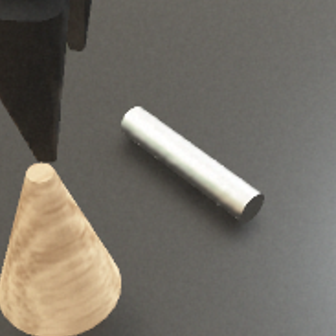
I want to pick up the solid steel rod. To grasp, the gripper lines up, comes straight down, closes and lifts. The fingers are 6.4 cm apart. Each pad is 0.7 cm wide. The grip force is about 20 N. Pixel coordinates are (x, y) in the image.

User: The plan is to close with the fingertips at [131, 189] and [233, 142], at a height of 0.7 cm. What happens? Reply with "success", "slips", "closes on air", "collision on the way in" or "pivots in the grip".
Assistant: success
